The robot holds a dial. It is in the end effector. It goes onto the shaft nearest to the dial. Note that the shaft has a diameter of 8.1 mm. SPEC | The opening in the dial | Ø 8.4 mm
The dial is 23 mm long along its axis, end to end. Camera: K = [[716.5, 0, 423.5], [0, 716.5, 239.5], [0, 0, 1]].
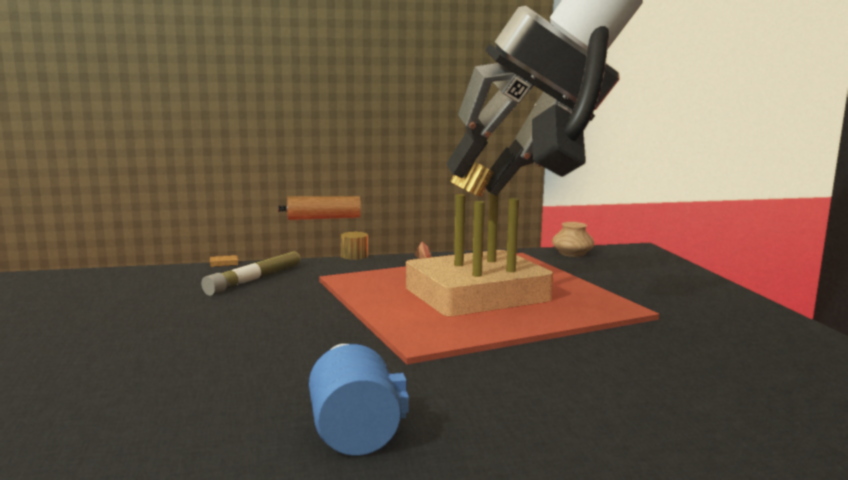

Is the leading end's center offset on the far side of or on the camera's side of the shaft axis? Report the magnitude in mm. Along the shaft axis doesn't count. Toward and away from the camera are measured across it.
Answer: Unclear from this view: somewhere between 19 mm to the camera's side and 1 mm to the far side. I'd look again from closer, or from another side.
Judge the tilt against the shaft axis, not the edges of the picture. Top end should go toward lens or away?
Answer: toward
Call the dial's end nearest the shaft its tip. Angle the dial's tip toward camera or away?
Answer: away
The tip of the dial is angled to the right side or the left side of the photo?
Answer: It is angled to the left side.
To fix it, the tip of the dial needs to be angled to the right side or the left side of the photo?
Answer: It needs to be angled to the right side.
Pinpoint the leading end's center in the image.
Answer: (465, 189)
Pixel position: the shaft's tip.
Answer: (460, 195)
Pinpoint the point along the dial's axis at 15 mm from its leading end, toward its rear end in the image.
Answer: (474, 172)
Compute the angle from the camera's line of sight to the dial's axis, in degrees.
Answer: 88
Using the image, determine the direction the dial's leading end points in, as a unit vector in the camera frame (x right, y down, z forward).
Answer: [-0.46, 0.88, 0.13]
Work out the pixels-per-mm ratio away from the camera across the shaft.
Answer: 0.2
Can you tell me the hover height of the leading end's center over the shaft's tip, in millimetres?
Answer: 7
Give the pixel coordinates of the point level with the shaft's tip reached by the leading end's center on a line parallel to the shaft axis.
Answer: (465, 197)
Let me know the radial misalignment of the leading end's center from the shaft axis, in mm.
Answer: 9
